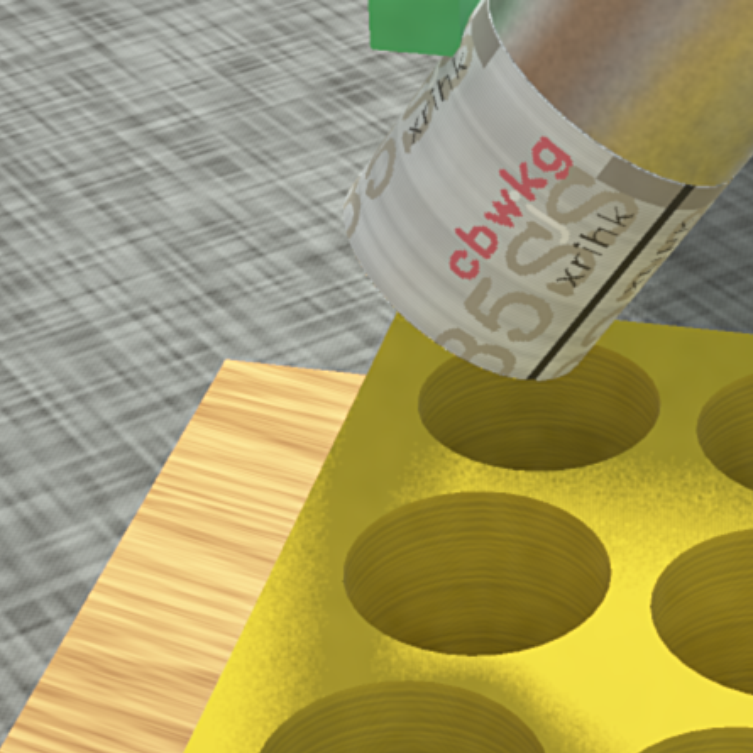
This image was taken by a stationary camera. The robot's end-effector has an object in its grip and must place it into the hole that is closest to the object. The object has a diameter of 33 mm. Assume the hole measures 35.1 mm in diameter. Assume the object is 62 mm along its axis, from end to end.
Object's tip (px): (465, 275)
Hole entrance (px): (477, 569)
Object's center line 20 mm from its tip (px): (562, 148)
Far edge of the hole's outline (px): (475, 491)
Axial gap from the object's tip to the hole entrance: 47.1 mm
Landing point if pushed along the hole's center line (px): (470, 595)
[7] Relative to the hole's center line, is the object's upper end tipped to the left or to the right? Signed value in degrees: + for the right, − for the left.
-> 33
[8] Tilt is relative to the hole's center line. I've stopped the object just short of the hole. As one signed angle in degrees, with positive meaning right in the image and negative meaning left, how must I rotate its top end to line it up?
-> -33°
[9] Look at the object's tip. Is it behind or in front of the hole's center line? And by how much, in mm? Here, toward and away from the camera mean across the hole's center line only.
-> 5.4 mm in front
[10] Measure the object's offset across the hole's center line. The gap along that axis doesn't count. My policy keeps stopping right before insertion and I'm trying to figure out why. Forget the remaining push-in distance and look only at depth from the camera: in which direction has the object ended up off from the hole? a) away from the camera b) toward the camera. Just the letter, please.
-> b
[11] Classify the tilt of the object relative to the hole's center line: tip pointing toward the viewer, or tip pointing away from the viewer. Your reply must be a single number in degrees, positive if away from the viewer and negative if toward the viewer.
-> 5
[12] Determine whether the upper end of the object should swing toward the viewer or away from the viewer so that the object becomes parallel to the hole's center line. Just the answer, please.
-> Away
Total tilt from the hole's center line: 34 deg
